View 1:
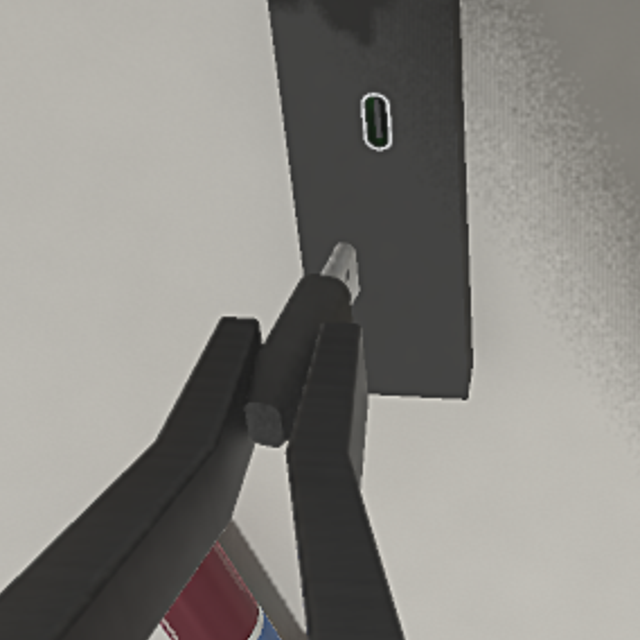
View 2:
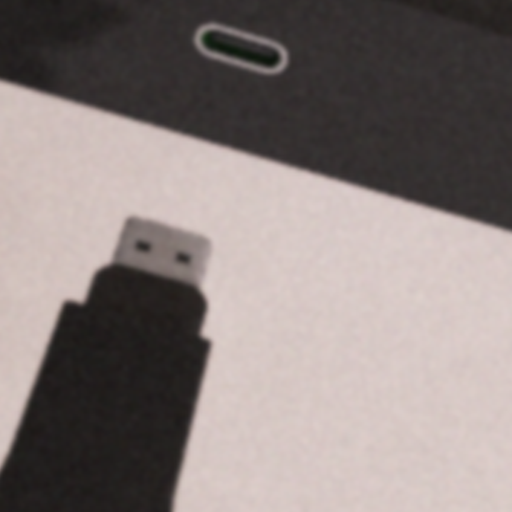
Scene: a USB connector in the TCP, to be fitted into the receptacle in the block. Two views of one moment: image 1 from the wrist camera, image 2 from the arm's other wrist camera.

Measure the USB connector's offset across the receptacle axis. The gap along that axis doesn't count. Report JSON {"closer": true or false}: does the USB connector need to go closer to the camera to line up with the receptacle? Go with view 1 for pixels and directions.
{"closer": false}
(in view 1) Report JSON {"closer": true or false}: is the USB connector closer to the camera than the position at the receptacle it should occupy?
{"closer": true}
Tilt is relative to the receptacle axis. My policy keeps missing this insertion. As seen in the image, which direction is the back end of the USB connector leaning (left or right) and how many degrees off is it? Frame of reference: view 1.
Left, 9 degrees
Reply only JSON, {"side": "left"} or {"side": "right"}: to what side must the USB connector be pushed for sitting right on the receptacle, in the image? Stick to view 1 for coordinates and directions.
{"side": "left"}
